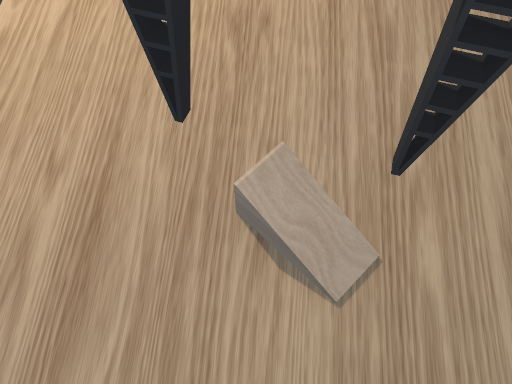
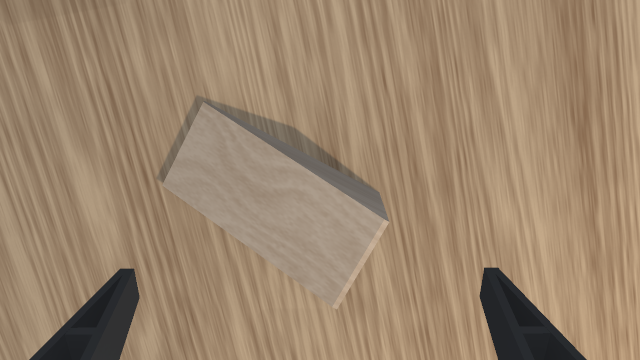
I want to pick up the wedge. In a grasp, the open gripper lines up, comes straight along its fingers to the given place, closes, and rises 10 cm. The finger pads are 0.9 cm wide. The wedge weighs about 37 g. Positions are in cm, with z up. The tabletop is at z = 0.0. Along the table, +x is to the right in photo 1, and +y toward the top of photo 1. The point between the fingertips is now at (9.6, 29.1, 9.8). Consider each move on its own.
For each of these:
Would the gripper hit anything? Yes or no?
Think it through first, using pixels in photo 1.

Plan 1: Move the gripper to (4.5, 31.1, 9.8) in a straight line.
Path of the gripper's tip: (286, 140) to (166, 101)
Height above the table: 9.8 cm to 9.8 cm
Nothing is in the way.
Answer: No

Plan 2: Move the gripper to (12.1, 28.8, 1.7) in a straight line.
Path of the gripper's tip: (286, 140) to (323, 223)
Height above the table: 9.8 cm to 1.7 cm
After 6.4 cm, a finger hits the wedge at (238, 180).
Answer: Yes
